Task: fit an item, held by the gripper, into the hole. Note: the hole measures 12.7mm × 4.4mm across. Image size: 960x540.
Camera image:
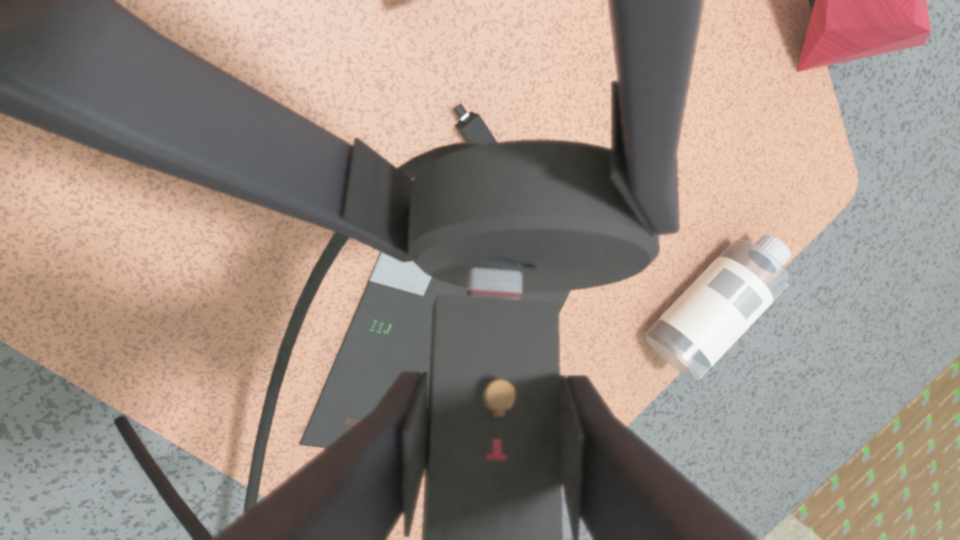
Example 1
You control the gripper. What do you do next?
Swing the item's tail end 3 degrees away from the viewer, pivoting on its tip. Turn it 30 degrees clockwise, as seen from its tail end. Shift the item 2.7 mm to the right and 1.5 mm away from the viewer. Then guide it straight in.
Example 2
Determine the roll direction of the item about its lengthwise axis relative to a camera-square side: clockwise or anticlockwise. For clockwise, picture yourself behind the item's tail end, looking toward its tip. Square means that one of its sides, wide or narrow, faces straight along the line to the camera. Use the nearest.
Clockwise
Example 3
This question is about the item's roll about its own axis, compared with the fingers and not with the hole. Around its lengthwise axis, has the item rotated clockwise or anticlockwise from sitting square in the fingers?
Clockwise
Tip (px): (495, 271)
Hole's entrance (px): (508, 263)
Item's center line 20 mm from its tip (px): (493, 370)
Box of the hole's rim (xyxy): [482, 256, 533, 270]
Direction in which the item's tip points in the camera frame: [0.02, -0.95, 0.31]
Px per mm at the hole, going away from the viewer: 1.3
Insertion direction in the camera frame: [0.01, -0.96, 0.26]
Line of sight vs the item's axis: 72 degrees
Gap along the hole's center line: 2.1 mm
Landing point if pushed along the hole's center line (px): (495, 261)
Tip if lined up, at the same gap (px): (508, 273)
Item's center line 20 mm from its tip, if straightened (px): (494, 370)
